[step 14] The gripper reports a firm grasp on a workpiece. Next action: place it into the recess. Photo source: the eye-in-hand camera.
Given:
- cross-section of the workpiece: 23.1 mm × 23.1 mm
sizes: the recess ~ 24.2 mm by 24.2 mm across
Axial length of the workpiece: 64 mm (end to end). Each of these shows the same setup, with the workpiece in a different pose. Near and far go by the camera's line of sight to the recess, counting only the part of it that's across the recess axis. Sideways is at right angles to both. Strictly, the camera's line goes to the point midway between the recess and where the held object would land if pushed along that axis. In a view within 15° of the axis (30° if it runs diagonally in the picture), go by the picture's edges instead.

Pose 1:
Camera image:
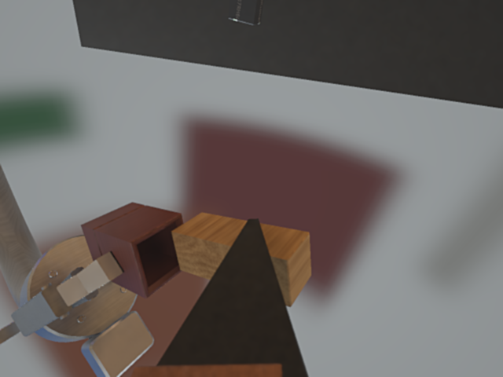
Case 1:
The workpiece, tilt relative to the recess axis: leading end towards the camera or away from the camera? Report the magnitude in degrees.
towards, 1°

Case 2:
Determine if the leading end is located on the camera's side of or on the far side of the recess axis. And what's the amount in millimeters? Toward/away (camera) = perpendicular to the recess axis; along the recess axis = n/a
far side, 13.7 mm

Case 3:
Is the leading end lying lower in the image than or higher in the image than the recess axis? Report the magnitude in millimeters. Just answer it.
higher, 10.9 mm

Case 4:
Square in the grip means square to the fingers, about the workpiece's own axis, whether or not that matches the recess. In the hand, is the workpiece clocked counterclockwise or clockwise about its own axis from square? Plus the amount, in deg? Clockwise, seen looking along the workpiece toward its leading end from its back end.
0°
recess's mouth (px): (165, 254)

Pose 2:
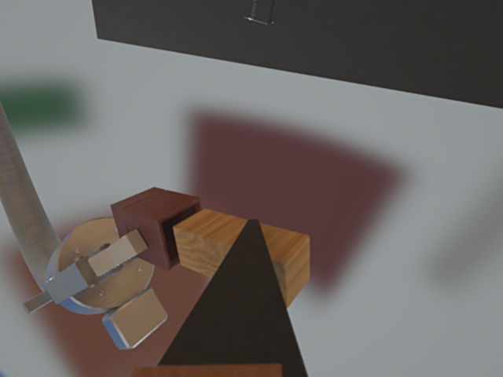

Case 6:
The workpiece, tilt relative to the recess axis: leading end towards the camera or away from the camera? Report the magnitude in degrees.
0°

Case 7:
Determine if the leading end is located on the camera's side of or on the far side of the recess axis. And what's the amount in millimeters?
0.0 mm

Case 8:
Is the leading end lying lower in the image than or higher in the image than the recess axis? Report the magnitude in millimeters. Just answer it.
0.0 mm

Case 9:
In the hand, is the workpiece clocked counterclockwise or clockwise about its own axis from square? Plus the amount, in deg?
0°
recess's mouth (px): (185, 233)

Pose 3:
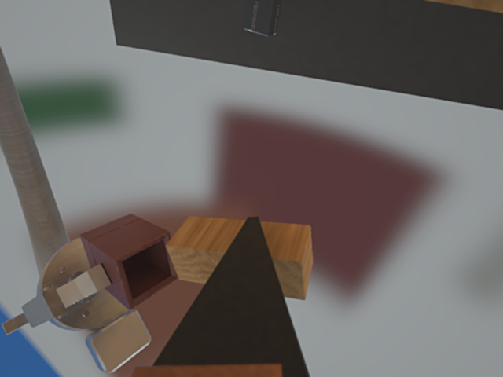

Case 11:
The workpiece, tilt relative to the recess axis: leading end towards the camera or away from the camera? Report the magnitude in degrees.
towards, 12°

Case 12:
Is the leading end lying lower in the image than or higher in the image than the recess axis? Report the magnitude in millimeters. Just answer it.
higher, 18.1 mm

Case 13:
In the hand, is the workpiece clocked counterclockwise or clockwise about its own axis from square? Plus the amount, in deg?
counterclockwise, 10°
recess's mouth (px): (150, 270)

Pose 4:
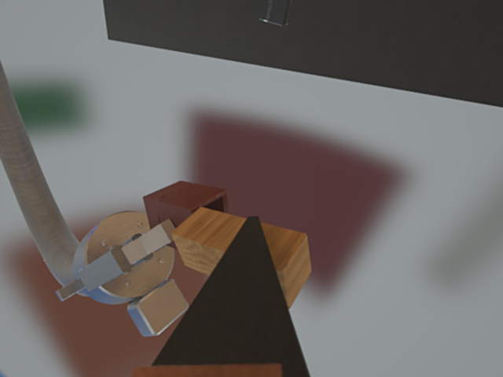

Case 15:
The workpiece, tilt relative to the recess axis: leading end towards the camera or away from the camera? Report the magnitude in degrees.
0°

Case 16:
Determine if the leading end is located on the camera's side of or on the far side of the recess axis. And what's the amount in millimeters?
camera's side, 14.7 mm

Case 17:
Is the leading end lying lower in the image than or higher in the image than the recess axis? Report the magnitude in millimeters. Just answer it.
lower, 10.5 mm

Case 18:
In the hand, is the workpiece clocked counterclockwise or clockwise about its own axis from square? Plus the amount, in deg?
counterclockwise, 12°
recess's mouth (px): (214, 222)

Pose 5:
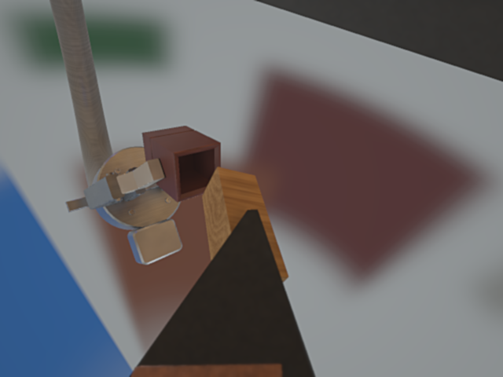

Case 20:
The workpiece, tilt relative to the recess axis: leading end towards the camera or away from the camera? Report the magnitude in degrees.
away, 9°

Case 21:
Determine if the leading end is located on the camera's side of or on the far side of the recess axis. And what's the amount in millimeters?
far side, 7.1 mm

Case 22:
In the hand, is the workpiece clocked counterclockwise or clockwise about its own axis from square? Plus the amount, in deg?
clockwise, 27°
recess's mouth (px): (199, 172)
